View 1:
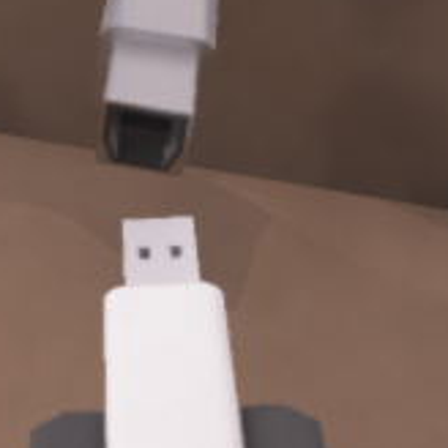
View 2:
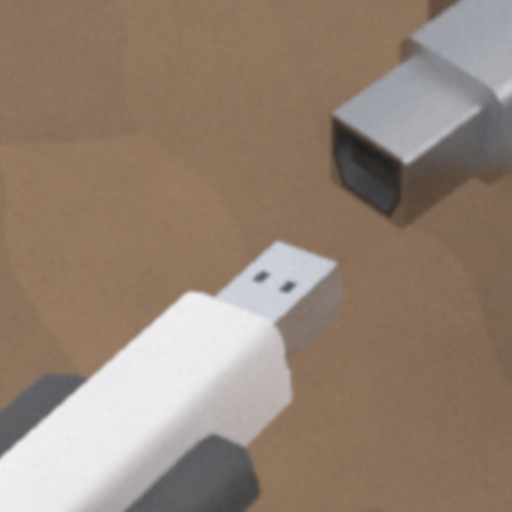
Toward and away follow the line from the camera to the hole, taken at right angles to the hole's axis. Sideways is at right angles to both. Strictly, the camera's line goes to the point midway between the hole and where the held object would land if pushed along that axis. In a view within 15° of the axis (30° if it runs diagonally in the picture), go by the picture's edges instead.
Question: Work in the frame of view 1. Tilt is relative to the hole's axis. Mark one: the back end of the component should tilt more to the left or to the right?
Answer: left
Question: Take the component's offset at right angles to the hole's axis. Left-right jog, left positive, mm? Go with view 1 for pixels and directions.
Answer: 3 mm
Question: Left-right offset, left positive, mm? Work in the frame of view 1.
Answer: -3 mm
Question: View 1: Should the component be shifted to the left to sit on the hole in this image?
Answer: Yes
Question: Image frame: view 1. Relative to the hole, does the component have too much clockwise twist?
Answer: No.
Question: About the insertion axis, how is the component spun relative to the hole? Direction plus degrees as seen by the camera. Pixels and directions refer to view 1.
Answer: CCW 12°
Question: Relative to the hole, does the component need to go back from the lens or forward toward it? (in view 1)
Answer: Forward toward the lens, 5 mm.
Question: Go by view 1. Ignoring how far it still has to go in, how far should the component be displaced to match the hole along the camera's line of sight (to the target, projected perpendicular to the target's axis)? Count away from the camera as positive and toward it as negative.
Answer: -5 mm
